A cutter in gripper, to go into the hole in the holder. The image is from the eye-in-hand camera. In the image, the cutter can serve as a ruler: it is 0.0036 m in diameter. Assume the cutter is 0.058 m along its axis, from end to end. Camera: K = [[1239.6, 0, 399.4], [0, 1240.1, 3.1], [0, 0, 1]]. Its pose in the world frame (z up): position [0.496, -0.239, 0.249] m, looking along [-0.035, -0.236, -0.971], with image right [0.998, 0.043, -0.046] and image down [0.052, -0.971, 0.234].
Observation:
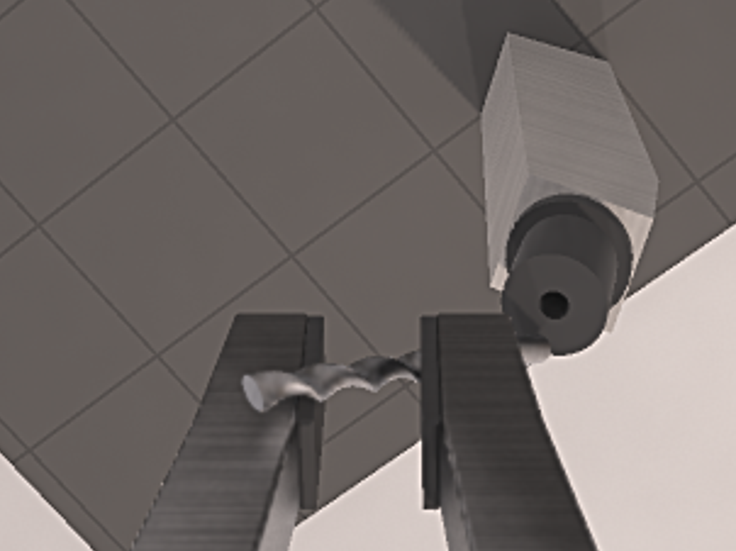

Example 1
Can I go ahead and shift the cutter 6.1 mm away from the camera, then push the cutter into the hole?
No. That move goes the wrong way. Tilt the cutter's back end 24° right and 13° away from the camera, pivoting on its leading end. Shift the cutter 6.1 mm toward the camera. Then guide it straight in.
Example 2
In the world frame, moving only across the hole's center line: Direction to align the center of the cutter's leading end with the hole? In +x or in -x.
+x
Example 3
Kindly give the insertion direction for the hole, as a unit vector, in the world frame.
[0.20, -0.05, -0.98]
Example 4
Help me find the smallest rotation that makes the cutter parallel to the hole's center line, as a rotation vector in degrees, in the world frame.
[16, 22, 2]
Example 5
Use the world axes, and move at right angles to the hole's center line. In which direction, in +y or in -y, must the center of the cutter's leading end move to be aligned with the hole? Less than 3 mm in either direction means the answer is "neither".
+y
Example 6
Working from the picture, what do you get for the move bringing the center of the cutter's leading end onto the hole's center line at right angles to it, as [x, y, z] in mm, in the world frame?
[1.4, 5.9, 0.0]
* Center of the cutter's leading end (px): x=539, y=348
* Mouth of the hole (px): x=554, y=305
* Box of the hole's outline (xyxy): [539, 291, 569, 319]
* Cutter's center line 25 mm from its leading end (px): x=438, y=364
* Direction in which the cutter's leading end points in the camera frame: [0.56, 0.16, 0.82]
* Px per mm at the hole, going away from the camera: 7.1
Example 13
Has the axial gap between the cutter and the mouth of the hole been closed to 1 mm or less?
Yes
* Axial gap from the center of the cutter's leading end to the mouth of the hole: 0.8 mm
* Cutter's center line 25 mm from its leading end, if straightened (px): x=509, y=446
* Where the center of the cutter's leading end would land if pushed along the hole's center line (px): x=540, y=345
